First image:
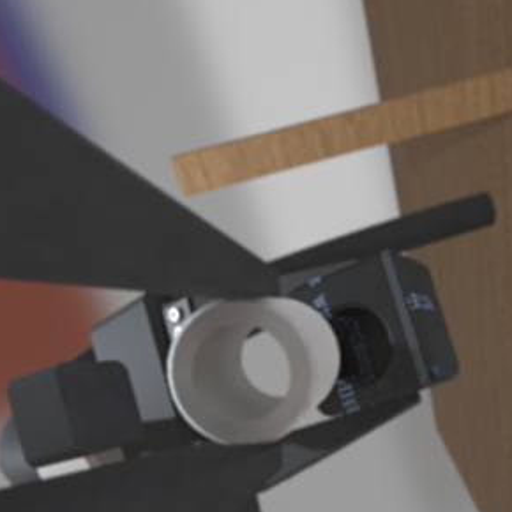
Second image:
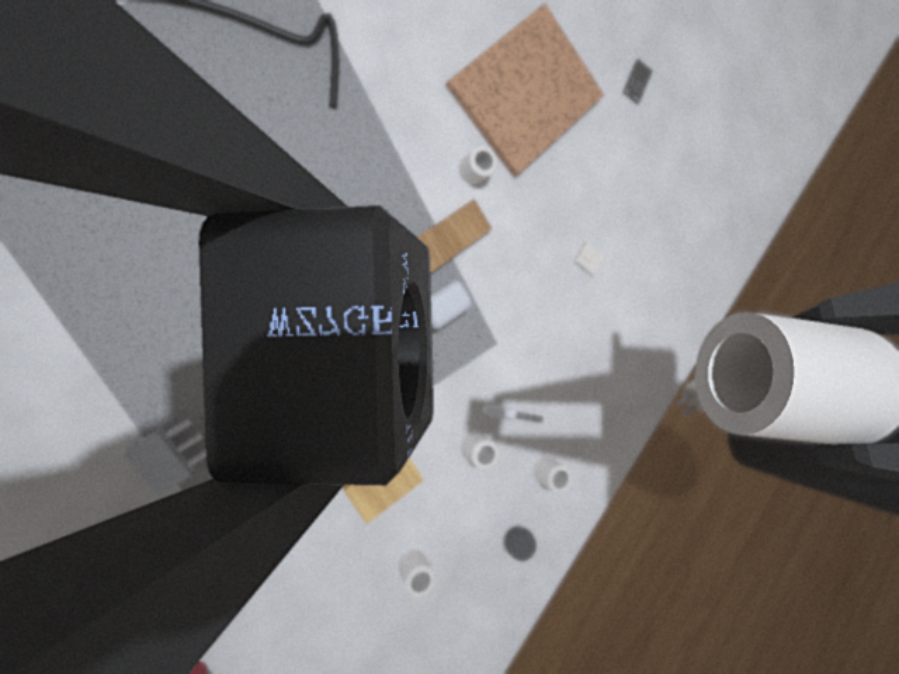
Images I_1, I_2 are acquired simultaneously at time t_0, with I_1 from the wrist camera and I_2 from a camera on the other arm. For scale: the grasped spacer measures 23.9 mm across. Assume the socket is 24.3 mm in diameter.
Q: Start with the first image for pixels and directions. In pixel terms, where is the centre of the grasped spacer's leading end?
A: x=279, y=358
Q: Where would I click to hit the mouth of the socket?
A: x=352, y=345
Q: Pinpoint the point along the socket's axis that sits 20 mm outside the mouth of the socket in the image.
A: x=322, y=346
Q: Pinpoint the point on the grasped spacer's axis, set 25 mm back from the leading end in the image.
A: x=240, y=373
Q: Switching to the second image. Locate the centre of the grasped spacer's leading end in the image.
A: x=737, y=372
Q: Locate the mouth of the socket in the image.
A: x=415, y=353
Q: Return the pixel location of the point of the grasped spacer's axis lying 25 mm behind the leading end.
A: x=845, y=385
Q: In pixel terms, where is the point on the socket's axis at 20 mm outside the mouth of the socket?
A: x=522, y=352
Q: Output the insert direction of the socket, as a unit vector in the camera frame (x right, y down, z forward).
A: [-0.99, 0.02, 0.12]
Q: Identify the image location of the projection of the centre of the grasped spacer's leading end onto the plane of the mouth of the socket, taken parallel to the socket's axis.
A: x=425, y=374
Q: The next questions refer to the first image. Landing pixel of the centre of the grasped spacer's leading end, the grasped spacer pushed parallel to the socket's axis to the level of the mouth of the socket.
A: x=389, y=351
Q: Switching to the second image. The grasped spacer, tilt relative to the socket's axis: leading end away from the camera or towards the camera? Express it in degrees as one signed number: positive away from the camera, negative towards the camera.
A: -17
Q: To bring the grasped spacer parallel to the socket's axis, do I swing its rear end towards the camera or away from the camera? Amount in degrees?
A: towards, 17°
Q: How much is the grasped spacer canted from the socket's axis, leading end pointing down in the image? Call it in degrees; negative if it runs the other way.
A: -7
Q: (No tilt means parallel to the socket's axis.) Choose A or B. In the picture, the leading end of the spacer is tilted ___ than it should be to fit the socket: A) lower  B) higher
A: B
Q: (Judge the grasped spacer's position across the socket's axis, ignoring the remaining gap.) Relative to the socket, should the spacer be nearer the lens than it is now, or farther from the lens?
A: Nearer
